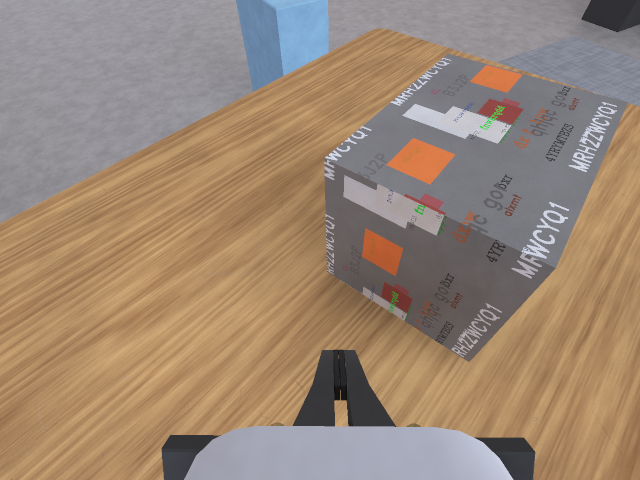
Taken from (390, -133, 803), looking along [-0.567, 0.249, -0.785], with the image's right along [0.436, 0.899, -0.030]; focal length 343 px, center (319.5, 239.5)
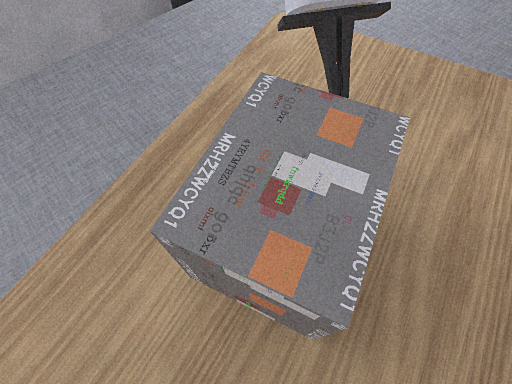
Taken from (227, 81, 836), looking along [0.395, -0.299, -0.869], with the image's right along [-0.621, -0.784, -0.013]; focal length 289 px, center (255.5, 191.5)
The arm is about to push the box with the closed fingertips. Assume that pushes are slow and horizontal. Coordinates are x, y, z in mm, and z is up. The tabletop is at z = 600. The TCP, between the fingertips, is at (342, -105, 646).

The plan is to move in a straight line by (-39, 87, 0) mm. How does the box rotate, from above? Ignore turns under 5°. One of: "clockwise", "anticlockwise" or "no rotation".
no rotation
